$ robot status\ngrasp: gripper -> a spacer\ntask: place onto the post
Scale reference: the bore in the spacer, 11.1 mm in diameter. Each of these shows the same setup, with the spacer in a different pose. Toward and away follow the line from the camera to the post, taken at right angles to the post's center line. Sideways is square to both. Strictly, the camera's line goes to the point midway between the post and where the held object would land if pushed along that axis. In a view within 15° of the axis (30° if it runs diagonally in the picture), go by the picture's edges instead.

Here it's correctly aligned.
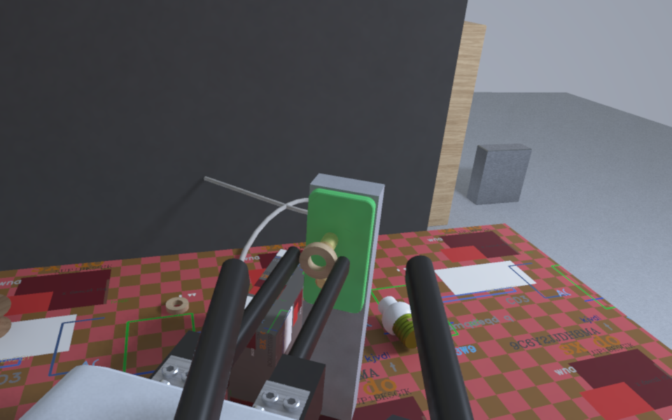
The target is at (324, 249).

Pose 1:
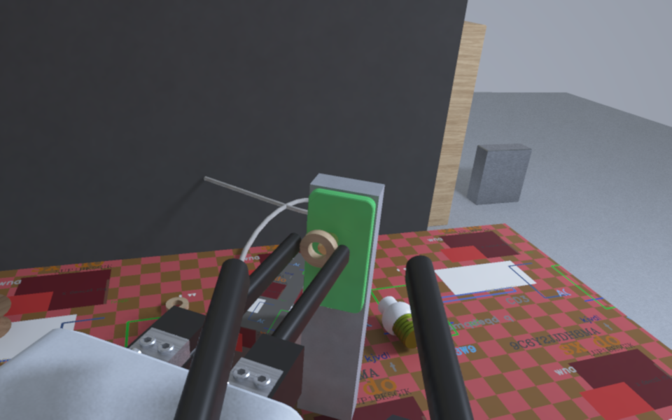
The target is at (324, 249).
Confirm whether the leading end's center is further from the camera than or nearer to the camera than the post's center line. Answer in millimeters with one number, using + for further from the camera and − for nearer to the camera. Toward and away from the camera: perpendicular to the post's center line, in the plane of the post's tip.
-7.2

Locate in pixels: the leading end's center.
(320, 246)

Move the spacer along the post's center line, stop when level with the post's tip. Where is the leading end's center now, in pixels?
(325, 238)

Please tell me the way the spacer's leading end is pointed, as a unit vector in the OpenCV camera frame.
[0.34, -0.38, 0.86]

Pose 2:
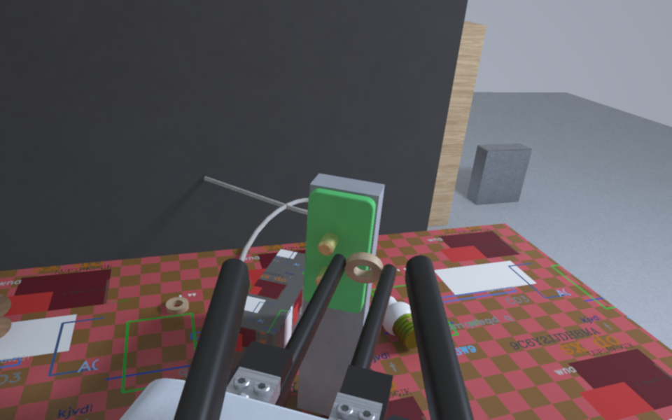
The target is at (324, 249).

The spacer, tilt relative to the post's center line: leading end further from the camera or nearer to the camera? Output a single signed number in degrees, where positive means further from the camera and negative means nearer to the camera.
-16

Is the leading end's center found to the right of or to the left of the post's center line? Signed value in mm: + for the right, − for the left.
+25.1

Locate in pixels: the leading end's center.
(364, 264)

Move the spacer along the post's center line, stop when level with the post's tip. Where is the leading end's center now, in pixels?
(366, 259)

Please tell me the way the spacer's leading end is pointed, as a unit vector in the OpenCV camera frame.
[0.17, -0.68, 0.71]
